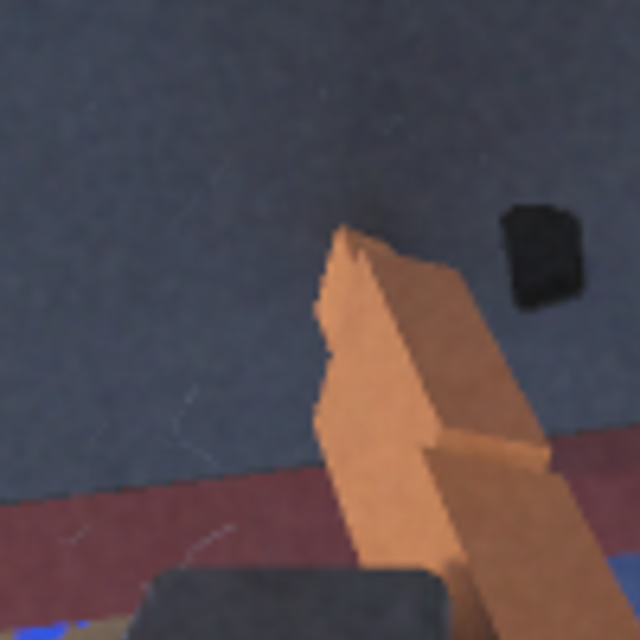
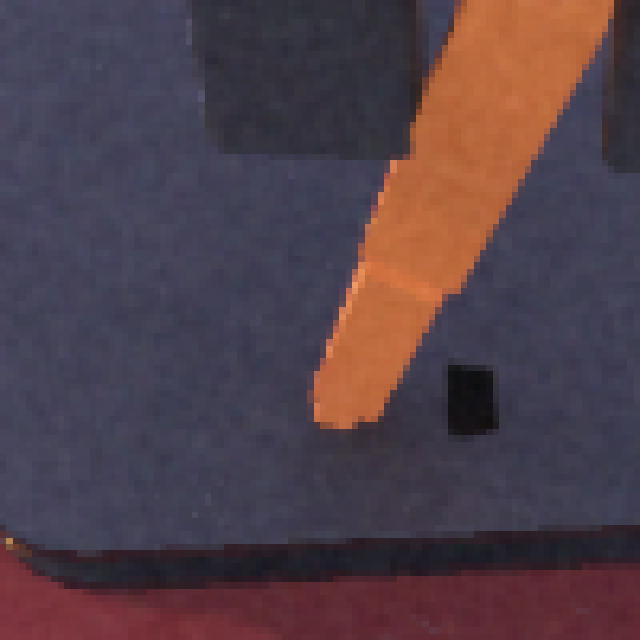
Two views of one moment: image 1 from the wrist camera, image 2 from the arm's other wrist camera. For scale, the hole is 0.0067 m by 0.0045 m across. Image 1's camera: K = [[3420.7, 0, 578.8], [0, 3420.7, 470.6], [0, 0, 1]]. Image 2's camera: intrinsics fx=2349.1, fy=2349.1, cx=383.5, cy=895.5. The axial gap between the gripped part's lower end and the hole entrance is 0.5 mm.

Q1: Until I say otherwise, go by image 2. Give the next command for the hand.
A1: Swing the gripped part's back end 7.9° left, pivoting on its tip. Roll it 22.9° counterclockwise, as seen from its back end. Shift the gripped part 12.0 mm right and 1.2 mm to the far side. Then push it straight in.

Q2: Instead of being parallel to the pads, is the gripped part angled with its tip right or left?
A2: left
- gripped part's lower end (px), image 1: (354, 276)
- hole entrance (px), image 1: (545, 257)
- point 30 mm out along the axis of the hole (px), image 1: (564, 423)
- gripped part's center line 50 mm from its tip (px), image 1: (477, 564)
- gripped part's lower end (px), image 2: (340, 399)
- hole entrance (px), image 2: (472, 399)
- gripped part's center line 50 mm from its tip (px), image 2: (436, 203)
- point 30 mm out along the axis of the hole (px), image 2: (491, 297)
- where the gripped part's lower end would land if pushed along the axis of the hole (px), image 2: (340, 401)
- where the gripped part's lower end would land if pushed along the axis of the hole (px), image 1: (354, 273)

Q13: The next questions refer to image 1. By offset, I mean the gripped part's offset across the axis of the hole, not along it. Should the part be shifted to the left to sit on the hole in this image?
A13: No

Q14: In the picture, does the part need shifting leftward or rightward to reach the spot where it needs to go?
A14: It needs shifting rightward.
